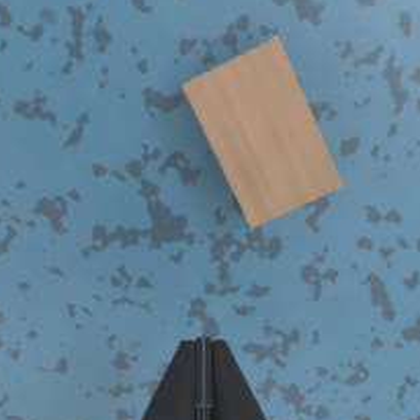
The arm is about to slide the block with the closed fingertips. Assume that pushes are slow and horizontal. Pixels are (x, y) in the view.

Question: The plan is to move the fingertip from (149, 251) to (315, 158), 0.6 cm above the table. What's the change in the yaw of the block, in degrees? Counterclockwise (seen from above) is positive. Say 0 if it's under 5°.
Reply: 57
